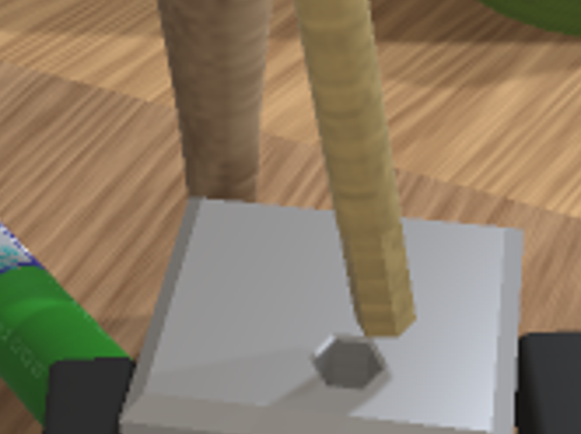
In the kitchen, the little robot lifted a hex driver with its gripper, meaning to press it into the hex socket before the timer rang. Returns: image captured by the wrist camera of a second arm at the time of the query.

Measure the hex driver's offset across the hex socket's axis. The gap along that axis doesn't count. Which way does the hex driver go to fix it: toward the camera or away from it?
Toward the camera, 1 mm.
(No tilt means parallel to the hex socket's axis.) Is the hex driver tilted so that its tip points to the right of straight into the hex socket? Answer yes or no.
yes
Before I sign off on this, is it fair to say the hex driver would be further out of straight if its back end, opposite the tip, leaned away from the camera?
Yes
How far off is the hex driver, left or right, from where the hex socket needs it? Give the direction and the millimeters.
3 mm right
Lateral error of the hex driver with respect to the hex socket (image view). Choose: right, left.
Right
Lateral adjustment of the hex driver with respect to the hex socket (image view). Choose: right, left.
Left
